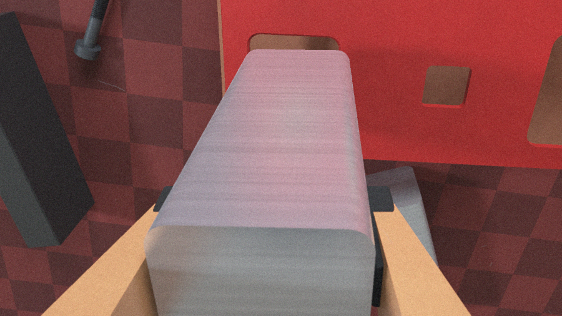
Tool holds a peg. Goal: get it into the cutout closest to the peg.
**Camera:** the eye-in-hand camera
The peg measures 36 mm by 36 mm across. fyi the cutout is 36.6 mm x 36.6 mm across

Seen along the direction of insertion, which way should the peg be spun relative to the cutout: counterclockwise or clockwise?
It should be spun clockwise.
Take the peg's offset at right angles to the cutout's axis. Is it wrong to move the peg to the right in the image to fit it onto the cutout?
Yes
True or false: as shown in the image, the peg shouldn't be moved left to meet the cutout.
False
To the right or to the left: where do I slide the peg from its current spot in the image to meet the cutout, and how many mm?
To the left, 3.2 mm
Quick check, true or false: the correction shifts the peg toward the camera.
False
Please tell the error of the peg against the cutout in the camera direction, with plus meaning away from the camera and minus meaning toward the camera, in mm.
-4.2 mm
